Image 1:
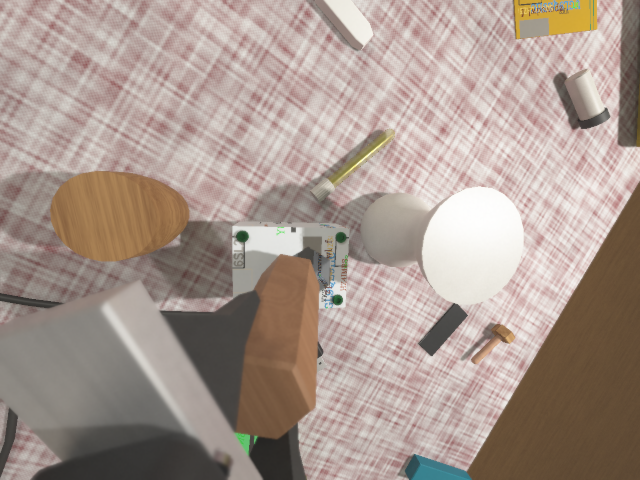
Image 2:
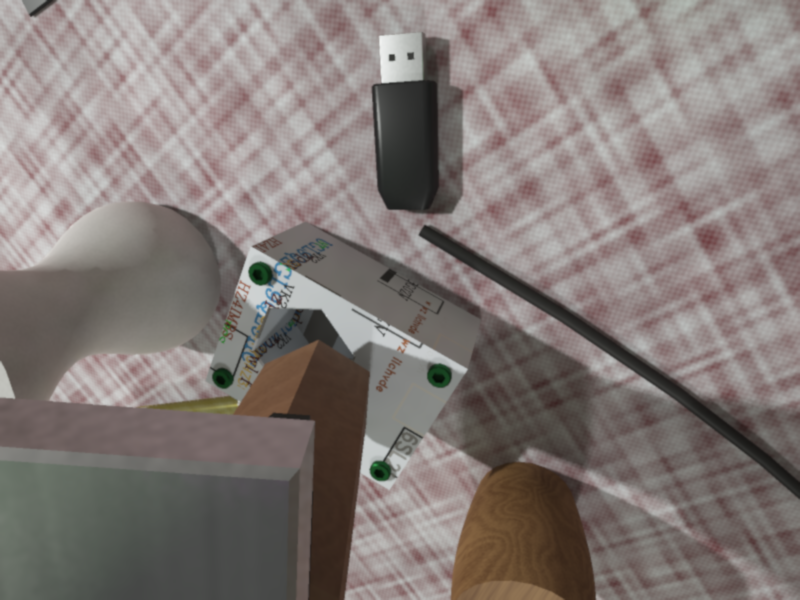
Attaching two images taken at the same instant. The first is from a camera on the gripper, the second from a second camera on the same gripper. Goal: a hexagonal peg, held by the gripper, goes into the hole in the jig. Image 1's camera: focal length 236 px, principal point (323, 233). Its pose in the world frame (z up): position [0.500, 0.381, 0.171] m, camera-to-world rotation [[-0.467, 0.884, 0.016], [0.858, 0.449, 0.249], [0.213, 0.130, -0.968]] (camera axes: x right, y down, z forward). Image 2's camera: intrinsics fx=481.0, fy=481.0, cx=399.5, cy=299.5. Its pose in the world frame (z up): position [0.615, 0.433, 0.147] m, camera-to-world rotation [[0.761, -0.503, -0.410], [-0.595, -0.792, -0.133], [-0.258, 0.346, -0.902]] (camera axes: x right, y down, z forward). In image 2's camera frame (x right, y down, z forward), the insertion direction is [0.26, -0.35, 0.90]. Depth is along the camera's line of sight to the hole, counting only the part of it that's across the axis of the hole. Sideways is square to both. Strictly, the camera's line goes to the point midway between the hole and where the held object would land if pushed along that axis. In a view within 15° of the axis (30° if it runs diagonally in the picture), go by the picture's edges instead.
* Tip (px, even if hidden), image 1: (291, 278)
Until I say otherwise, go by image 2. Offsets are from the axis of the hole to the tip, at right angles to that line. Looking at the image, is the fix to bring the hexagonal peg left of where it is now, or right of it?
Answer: The fix is to bring it left.
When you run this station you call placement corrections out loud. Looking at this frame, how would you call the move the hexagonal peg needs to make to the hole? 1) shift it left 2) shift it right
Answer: 1
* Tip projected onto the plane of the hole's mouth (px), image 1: (289, 273)
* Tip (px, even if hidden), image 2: (317, 392)
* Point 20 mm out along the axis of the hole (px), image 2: (266, 389)
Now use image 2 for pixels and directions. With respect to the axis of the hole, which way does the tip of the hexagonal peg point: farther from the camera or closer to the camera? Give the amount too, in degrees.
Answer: Farther, 13°
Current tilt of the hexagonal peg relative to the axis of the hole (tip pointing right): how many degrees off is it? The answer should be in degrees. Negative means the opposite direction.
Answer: -9
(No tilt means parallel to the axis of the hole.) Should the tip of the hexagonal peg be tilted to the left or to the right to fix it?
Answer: The tip should be tilted to the right.
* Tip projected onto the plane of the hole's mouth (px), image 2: (332, 373)
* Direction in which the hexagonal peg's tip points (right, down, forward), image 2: [0.00, -0.29, 0.96]
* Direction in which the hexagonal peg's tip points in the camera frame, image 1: [0.00, -0.29, 0.96]
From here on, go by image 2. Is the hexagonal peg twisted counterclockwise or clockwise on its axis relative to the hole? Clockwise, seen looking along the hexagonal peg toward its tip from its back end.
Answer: Counterclockwise
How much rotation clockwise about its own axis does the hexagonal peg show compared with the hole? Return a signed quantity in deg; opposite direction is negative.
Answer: -21
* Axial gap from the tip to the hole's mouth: 1.05 cm
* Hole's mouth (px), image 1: (307, 273)
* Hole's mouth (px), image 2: (301, 354)
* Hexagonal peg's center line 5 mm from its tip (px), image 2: (314, 402)
